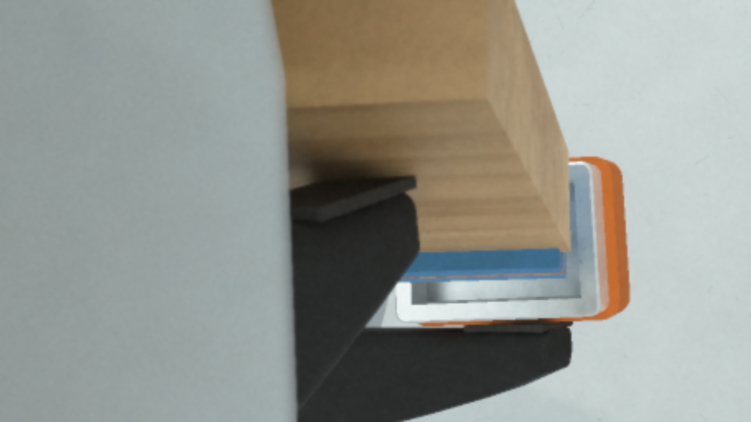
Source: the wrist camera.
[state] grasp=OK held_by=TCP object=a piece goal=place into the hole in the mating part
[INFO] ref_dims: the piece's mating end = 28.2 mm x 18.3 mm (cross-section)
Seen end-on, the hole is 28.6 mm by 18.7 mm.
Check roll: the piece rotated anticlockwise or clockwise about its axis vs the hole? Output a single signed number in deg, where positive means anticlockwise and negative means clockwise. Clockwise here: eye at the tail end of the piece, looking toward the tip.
-1
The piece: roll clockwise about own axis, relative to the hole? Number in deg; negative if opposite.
1
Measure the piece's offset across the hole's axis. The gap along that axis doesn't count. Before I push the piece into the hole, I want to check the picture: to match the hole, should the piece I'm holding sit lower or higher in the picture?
lower
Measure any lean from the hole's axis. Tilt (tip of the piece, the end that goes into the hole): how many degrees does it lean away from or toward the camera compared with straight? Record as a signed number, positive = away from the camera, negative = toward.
7°
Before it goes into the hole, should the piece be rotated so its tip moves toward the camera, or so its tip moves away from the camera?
It should be rotated so its tip moves toward the camera.
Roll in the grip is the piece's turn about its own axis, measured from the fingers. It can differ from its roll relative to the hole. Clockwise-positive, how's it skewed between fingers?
+3°
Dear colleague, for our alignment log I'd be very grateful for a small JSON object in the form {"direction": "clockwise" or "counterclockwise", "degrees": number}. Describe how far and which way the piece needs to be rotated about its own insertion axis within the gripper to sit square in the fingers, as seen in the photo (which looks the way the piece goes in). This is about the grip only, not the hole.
{"direction": "counterclockwise", "degrees": 3}
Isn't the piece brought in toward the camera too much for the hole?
Yes
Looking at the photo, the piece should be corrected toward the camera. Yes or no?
No
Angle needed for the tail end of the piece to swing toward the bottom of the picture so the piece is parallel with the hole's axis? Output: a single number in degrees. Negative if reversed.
11
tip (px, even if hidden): (464, 216)
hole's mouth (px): (491, 243)
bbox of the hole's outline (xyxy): [406, 180, 581, 305]
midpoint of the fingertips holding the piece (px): (356, 69)
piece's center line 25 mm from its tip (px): (424, 173)
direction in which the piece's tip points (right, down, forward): [0.12, 0.31, 0.94]
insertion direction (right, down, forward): [0.24, 0.11, 0.96]
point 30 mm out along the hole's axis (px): (429, 248)
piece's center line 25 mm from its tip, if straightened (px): (398, 215)
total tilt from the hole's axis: 13 degrees
